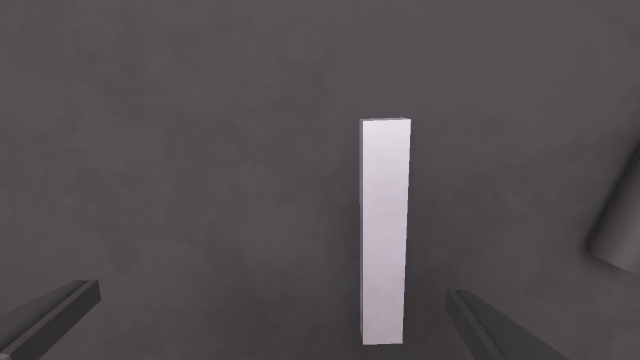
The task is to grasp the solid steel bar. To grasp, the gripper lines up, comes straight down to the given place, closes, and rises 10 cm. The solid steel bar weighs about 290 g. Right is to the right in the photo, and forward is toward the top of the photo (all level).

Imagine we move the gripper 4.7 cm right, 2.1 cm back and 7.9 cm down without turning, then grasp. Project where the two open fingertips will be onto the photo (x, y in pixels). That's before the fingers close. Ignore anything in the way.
[292, 236] and [471, 241]

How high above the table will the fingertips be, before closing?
0.9 cm

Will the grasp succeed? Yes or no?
Yes

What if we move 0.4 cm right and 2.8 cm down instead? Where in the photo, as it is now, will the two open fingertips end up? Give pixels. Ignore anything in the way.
[161, 243] and [424, 250]

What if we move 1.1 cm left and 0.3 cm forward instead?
[57, 281] and [404, 290]

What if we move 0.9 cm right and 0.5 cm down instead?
[142, 278] and [466, 287]

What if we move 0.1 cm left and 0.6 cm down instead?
[109, 278] and [433, 286]

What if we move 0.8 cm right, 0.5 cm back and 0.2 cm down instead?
[136, 298] and [467, 306]

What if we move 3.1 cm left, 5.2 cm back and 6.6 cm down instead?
[141, 303] and [327, 308]
